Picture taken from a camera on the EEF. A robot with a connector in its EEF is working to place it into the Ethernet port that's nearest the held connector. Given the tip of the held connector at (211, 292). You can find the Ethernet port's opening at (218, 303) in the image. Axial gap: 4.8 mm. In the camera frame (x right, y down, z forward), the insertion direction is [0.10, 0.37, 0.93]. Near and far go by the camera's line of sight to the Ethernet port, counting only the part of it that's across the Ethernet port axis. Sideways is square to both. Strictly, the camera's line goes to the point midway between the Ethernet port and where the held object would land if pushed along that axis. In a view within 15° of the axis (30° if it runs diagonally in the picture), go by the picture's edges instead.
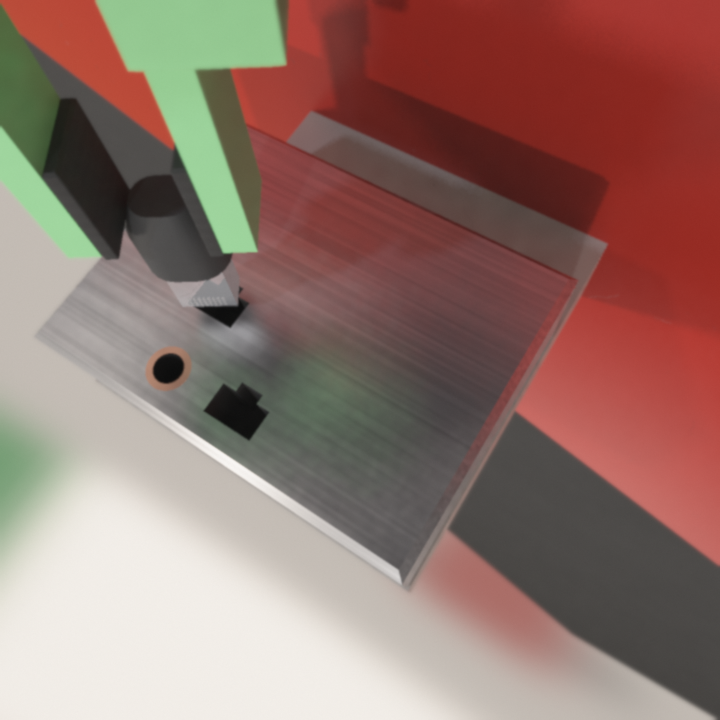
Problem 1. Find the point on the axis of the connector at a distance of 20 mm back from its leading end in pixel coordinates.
(183, 239)

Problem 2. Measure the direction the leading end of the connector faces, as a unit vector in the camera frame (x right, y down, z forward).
[0.04, 0.40, 0.92]

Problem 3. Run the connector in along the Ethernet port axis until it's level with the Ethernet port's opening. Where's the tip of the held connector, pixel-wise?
(218, 302)

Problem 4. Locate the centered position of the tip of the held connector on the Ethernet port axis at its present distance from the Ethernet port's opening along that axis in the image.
(211, 293)

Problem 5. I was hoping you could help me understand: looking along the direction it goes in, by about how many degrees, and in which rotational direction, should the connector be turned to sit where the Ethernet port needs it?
34° clockwise

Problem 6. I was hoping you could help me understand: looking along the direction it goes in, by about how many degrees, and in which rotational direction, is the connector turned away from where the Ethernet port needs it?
34° counterclockwise

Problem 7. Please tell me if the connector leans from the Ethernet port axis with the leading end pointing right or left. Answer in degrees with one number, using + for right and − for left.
-4

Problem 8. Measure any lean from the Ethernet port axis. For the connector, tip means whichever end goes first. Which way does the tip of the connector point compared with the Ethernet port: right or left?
Left

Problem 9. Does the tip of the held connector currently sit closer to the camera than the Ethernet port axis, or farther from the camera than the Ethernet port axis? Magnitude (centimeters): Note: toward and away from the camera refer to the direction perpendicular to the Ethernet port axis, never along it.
0.01 cm farther
